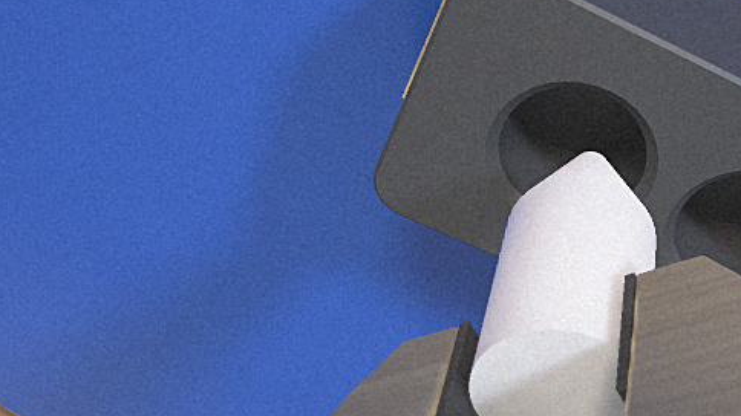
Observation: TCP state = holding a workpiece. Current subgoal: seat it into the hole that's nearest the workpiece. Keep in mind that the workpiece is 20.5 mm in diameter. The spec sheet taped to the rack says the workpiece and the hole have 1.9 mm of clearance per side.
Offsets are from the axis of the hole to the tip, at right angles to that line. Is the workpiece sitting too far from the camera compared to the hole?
No
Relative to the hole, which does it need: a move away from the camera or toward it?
away
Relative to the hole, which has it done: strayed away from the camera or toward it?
toward
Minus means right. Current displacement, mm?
-3.2 mm
